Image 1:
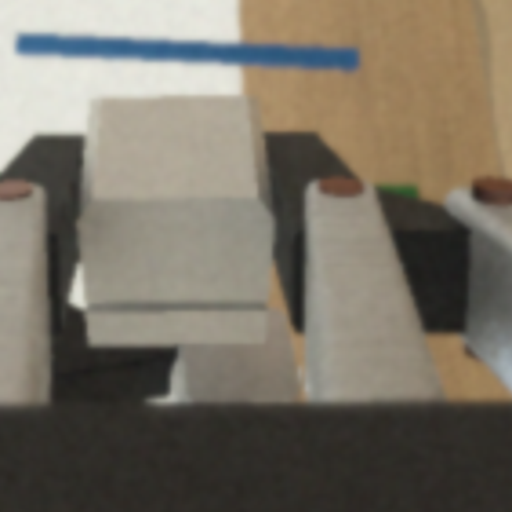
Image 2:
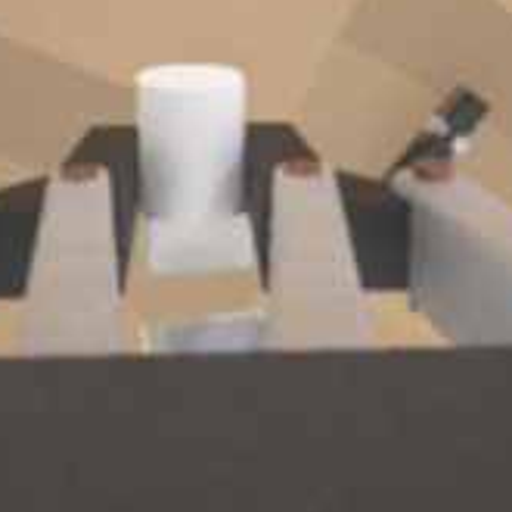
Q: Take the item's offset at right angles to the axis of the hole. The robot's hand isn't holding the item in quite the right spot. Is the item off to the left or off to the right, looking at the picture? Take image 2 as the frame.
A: It's off to the left.

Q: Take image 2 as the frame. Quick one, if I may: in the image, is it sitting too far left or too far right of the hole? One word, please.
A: left

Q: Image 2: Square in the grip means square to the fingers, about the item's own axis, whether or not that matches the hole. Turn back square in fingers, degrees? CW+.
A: +8°

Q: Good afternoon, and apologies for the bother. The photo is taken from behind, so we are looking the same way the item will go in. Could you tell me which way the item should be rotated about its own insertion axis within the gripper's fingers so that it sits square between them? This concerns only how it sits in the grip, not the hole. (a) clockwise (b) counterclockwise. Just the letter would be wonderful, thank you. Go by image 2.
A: a

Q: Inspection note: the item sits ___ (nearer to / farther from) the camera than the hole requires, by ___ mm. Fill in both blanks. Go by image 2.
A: Farther from, 8 mm

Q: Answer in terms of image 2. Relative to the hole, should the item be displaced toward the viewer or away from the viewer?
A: Toward the viewer

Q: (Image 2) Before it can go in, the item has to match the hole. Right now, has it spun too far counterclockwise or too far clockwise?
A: clockwise
